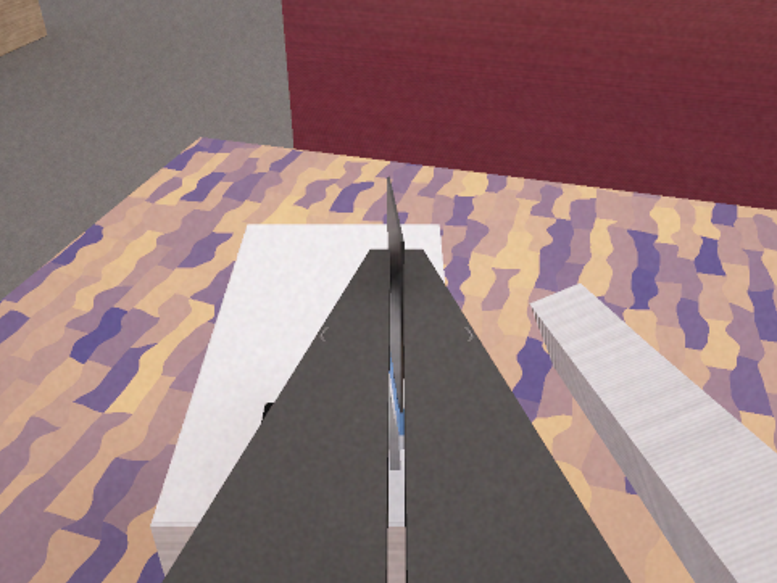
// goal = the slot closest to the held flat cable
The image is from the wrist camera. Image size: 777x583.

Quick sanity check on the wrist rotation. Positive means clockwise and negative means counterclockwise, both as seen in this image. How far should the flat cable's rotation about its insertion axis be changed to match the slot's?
6°
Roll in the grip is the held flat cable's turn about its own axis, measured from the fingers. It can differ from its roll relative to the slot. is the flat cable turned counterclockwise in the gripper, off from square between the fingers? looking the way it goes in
yes
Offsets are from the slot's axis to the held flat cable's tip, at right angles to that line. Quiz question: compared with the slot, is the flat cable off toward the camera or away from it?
Away from it
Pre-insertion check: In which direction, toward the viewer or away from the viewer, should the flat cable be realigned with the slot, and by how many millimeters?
Toward the viewer, 2.1 mm
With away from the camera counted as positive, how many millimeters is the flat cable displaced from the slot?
2.1 mm
